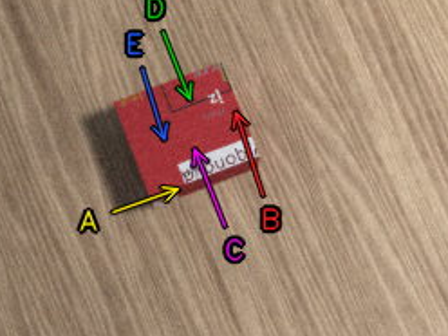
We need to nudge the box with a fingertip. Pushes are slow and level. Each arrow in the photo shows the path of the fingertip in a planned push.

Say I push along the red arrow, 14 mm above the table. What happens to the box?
It slides, and turns counterclockwise by about 40° (seen from above).
